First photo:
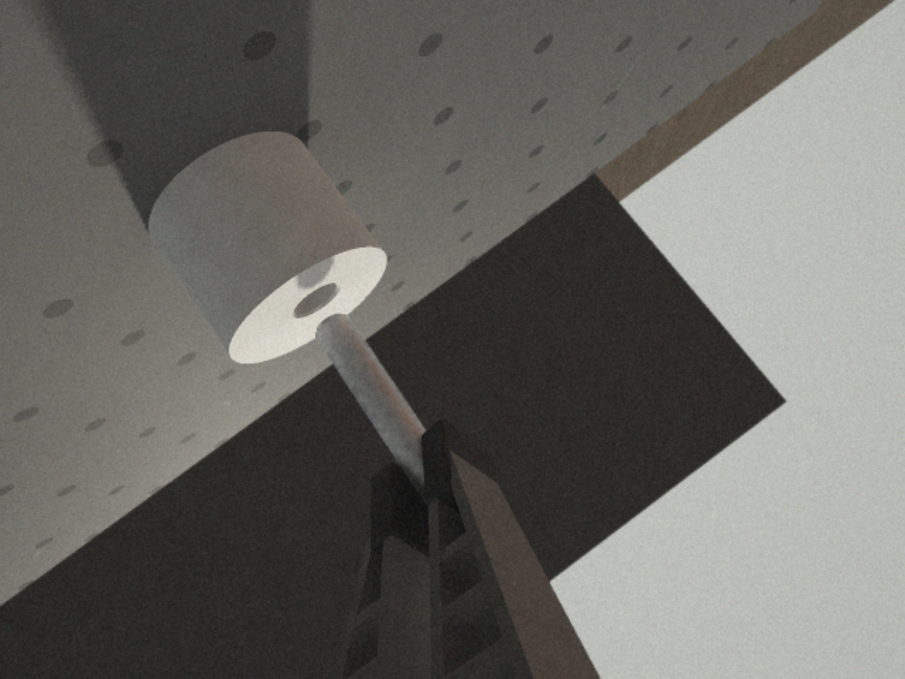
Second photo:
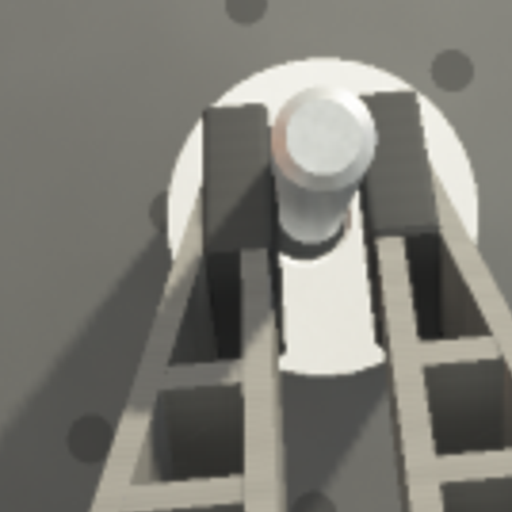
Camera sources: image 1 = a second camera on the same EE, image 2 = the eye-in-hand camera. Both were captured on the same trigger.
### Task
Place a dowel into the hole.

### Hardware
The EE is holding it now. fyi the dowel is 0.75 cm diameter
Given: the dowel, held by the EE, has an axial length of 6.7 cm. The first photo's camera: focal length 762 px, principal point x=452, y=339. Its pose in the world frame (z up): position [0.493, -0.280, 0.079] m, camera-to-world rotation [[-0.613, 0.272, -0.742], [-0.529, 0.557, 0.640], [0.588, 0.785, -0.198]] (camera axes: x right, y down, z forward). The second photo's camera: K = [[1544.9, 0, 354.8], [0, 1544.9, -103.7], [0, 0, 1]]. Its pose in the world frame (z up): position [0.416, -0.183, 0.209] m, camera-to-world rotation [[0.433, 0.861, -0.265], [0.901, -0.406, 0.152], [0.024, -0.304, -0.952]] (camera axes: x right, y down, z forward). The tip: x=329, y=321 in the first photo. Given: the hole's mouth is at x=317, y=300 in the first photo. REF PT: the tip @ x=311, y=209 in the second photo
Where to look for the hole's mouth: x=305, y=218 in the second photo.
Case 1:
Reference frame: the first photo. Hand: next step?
It's lined up and straight, so push it straight in.
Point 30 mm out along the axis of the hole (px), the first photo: x=406, y=426
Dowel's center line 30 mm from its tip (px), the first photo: x=415, y=451
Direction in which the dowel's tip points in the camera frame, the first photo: [-0.56, -0.79, 0.23]
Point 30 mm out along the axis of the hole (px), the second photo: x=302, y=184
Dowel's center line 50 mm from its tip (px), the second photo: x=319, y=161
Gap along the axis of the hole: 5 mm
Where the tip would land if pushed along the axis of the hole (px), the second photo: x=311, y=214
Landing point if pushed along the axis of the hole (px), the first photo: x=315, y=303
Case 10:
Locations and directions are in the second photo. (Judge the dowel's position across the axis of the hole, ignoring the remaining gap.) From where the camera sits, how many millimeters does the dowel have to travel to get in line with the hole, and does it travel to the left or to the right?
1 mm, to the left
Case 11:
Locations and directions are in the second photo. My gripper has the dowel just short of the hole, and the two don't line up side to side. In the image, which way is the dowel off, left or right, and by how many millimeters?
Right, 1 mm
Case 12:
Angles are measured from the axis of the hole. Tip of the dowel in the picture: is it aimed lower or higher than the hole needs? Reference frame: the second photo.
higher
